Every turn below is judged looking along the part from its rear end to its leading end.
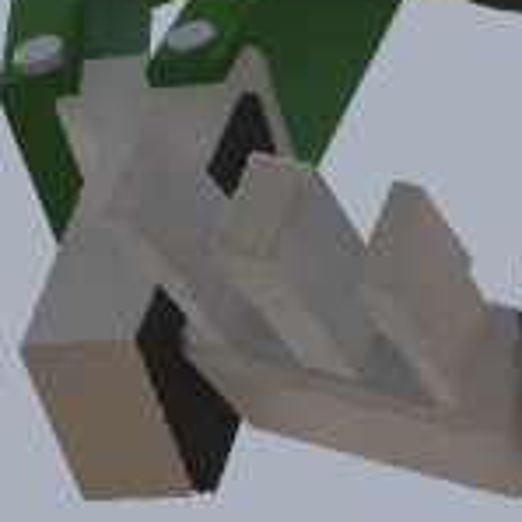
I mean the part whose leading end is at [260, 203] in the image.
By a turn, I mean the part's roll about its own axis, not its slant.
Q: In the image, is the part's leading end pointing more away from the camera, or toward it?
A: Toward
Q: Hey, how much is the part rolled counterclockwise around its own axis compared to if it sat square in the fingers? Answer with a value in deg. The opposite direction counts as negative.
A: 17
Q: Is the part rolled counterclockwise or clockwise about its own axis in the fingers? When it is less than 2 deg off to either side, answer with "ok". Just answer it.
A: Counterclockwise
